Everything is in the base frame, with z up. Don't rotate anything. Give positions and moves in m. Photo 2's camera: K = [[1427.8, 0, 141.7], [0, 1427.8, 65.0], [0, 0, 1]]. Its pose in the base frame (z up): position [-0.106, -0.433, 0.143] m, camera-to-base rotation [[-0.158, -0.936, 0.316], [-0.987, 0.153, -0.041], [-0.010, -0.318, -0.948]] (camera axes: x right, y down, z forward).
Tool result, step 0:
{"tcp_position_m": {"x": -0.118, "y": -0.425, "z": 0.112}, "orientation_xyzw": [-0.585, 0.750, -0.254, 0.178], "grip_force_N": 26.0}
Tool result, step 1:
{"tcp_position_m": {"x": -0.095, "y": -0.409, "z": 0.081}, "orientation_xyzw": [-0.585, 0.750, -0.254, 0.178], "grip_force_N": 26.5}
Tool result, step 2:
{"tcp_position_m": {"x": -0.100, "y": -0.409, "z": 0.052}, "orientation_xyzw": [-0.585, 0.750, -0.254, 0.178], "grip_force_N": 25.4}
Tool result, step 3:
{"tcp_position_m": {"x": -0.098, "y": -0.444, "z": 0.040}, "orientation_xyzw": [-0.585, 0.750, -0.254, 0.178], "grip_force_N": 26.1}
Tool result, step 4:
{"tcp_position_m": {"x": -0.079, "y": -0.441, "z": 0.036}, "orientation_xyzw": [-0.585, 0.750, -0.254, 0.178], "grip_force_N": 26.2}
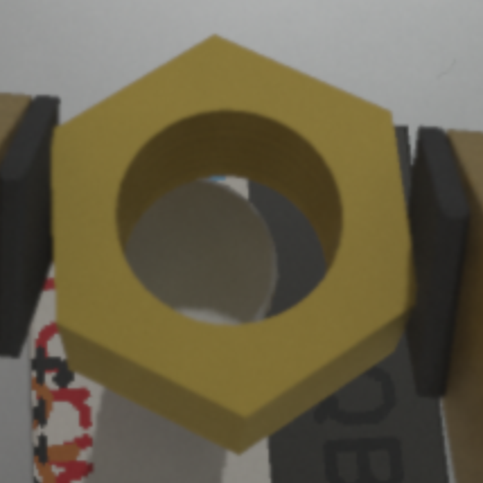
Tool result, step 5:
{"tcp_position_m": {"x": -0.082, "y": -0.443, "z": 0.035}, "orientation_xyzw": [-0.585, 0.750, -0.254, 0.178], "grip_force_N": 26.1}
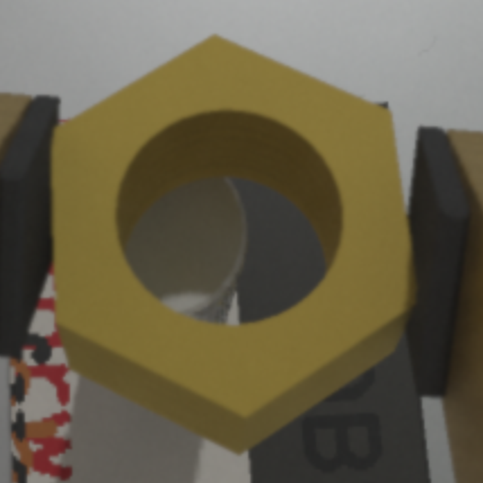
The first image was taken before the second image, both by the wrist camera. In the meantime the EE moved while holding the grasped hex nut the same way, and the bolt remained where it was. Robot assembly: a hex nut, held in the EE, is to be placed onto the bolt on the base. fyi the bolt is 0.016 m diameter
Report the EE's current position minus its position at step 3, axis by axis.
{"x": 0.016, "y": 0.001, "z": -0.005}

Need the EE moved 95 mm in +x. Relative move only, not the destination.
{"x": 0.095, "y": 0.000, "z": 0.000}
